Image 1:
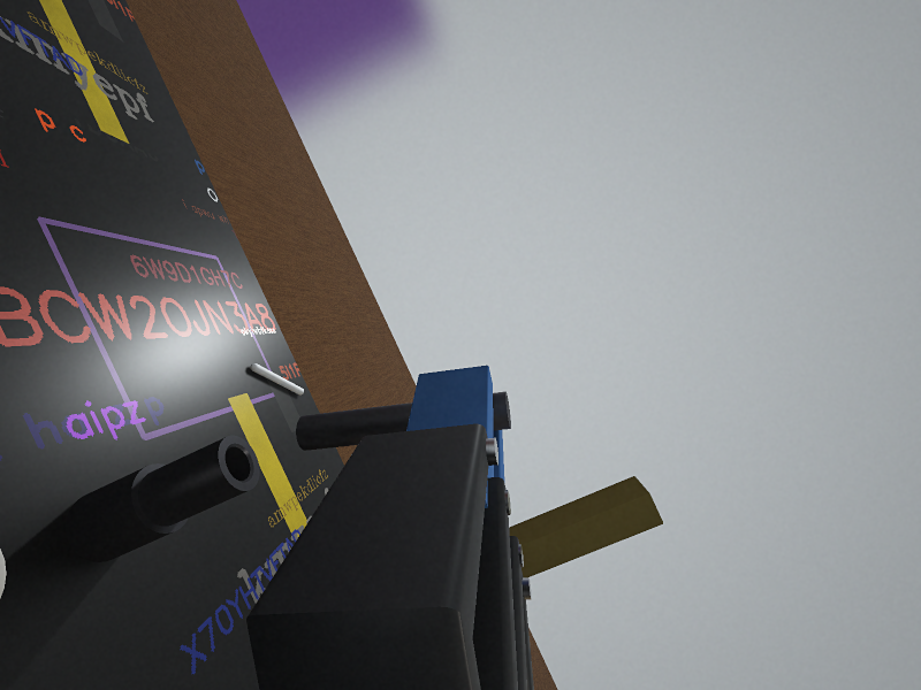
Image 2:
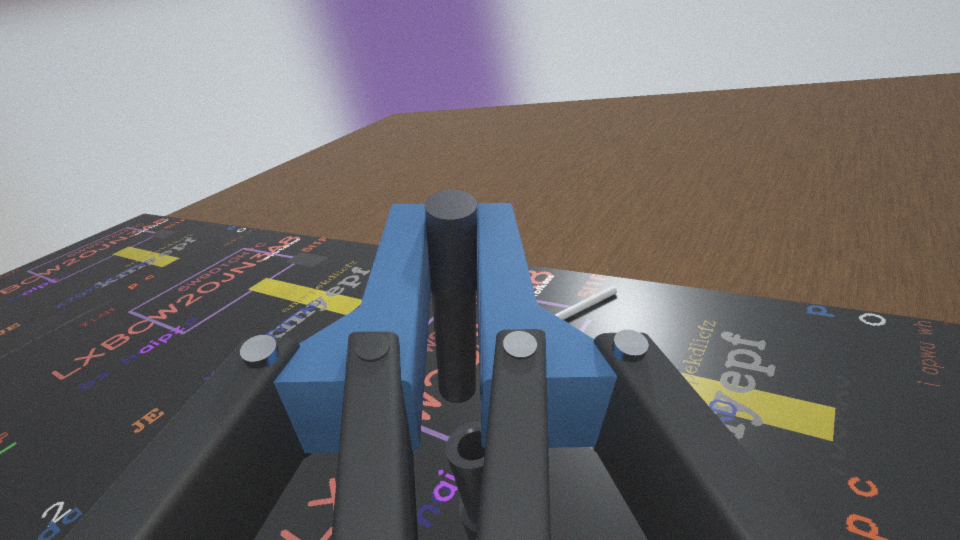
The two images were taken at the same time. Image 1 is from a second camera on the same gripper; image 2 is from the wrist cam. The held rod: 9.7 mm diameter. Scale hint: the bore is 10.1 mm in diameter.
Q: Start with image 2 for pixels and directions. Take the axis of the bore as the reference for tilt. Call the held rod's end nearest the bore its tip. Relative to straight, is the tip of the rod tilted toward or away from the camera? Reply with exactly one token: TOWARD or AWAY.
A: AWAY
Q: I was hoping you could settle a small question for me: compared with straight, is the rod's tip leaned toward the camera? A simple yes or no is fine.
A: No
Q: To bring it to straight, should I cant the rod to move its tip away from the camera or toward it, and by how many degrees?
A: Tip toward the camera, 15°
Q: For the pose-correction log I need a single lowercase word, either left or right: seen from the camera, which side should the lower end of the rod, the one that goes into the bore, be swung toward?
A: right
